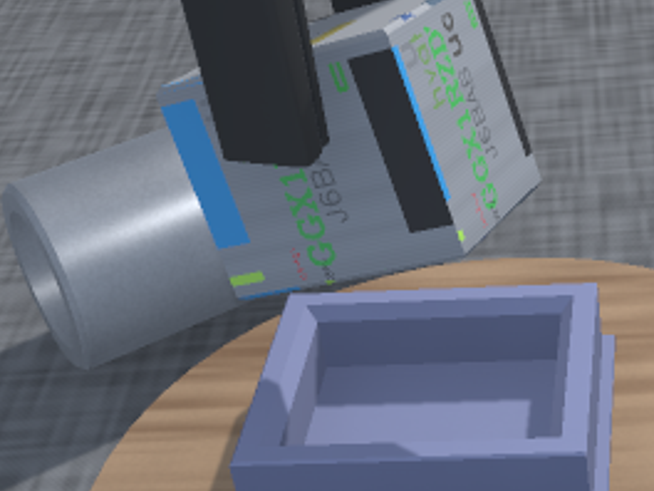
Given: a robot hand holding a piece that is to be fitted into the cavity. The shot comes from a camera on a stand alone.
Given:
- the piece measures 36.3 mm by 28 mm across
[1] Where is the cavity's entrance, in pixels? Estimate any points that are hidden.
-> (424,366)

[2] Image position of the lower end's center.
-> (394,242)

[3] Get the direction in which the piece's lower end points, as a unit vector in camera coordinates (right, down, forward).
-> [0.30, 0.91, 0.29]

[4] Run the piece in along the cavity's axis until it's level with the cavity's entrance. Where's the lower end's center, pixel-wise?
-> (415,371)

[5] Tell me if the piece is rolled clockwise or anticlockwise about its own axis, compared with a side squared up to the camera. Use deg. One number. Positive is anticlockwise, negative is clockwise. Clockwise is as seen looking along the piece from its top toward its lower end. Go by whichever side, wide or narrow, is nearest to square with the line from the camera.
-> -32

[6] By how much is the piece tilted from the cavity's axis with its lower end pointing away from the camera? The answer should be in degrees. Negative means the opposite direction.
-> -17

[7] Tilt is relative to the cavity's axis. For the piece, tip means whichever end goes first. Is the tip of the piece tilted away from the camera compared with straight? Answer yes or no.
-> no

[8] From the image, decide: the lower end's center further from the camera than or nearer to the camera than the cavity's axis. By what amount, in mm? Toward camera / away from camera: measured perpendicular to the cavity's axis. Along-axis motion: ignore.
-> Nearer, 0.7 mm

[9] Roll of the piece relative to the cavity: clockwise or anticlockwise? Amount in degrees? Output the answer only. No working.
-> Clockwise, 15 deg

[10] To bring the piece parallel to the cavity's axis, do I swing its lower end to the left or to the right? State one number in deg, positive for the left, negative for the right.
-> 10

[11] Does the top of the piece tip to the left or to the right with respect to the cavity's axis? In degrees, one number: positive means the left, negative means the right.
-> 10
